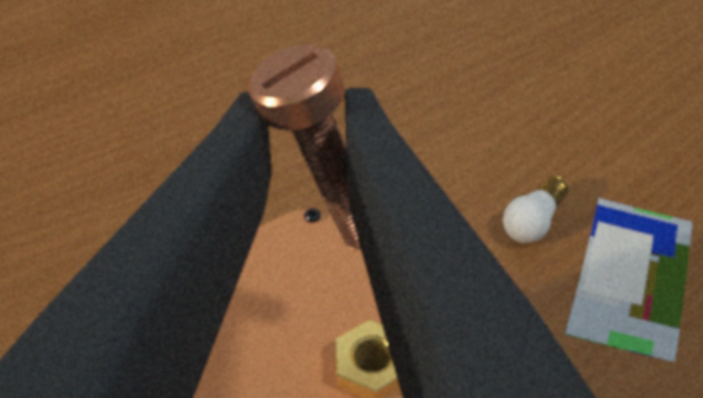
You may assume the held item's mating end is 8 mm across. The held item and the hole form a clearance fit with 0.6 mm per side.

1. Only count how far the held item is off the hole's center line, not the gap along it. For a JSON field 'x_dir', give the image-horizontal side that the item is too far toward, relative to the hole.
left

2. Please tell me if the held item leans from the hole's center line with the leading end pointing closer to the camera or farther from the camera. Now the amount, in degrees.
1° closer

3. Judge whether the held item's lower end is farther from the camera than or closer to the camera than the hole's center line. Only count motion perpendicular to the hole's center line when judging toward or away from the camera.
Farther

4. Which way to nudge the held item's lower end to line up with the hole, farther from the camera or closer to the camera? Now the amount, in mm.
10 mm closer

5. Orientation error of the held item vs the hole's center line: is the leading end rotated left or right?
Right
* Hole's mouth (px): (372, 353)
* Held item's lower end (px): (361, 236)
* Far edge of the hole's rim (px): (372, 337)
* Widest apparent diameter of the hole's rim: 38 px
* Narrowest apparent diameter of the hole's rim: 33 px
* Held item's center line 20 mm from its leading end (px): (334, 173)
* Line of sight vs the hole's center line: 26°
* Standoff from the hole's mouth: 36 mm
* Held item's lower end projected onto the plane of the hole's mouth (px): (361, 320)
